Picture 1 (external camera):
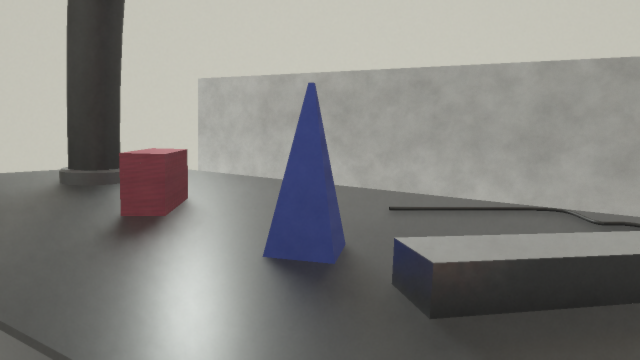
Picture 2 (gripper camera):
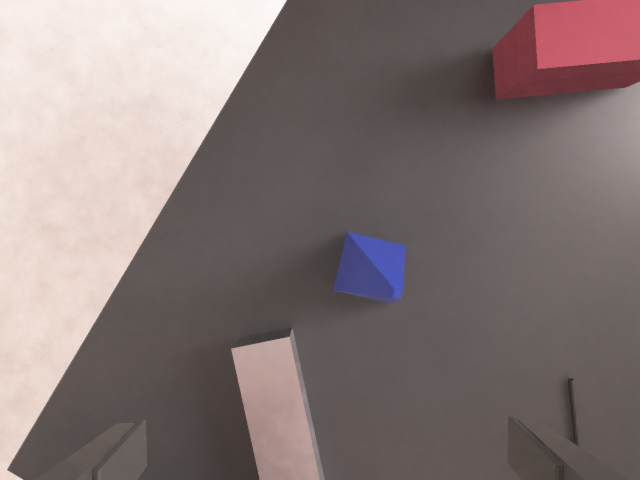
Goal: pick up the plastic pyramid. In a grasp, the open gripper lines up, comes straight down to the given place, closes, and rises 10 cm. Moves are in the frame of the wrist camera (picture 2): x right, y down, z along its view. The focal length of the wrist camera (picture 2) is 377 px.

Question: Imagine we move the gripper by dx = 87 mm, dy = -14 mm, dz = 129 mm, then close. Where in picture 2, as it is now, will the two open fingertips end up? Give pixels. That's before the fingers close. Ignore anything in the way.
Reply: (403, 296) and (547, 294)

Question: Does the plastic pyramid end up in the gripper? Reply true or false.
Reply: false

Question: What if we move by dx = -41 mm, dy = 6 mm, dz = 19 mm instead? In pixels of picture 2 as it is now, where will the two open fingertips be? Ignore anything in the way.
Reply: (29, 428) and (323, 426)
